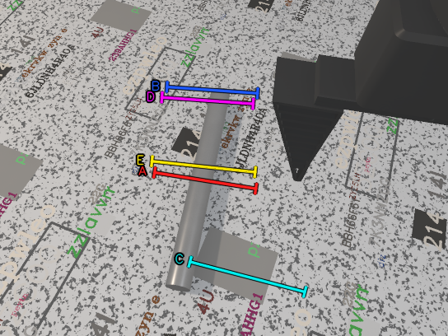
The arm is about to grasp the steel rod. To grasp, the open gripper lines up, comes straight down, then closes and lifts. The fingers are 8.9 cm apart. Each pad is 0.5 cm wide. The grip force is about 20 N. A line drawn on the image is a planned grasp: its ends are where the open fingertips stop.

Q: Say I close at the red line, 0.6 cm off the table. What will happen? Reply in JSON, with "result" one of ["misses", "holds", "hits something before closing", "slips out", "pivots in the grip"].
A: {"result": "holds"}
